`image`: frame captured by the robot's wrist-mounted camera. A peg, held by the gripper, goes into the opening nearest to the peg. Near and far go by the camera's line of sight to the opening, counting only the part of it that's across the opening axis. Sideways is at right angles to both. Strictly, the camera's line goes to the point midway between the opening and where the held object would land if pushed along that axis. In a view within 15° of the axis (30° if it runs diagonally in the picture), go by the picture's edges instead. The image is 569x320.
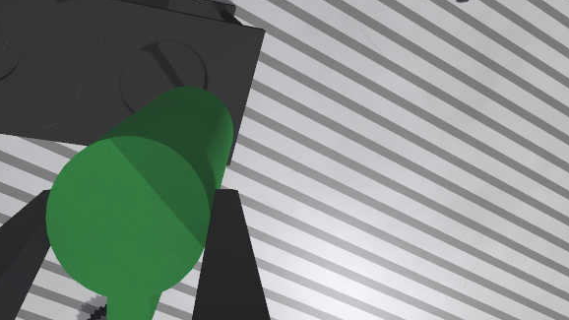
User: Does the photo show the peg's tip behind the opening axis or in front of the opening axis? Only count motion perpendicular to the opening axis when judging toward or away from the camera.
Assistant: In front
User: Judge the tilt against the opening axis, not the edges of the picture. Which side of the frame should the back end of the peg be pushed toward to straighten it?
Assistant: Right
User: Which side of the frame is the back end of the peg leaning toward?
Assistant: Left
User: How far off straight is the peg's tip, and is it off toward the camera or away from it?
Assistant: 18.7°, away from the camera
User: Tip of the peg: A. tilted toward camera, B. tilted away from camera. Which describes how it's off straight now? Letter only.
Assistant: B
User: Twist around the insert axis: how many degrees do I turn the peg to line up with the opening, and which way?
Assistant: 13.4°, clockwise
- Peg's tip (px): (187, 131)
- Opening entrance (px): (164, 83)
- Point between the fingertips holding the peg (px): (142, 197)
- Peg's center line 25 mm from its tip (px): (180, 142)
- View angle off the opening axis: 19.4°
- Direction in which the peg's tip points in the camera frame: [0.00, -0.02, 1.00]
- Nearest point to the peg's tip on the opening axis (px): (190, 134)
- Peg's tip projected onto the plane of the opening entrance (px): (161, 81)
